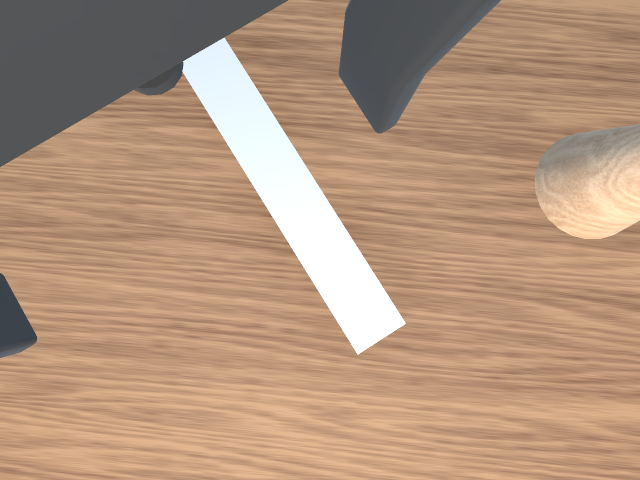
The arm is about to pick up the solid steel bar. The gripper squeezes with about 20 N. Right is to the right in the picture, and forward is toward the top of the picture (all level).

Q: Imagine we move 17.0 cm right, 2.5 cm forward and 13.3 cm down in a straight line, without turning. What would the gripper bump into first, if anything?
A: The cone
